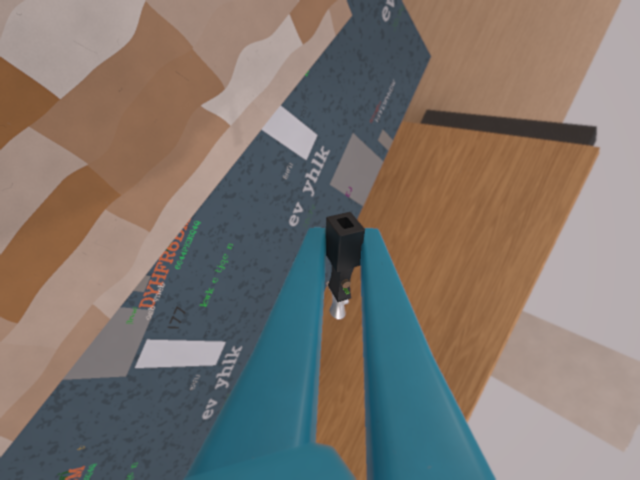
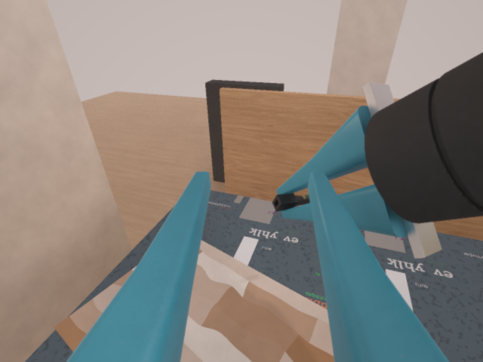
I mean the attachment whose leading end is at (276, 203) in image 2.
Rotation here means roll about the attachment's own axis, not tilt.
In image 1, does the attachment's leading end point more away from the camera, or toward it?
Toward

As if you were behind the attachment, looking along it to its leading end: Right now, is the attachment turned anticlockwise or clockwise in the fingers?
Clockwise
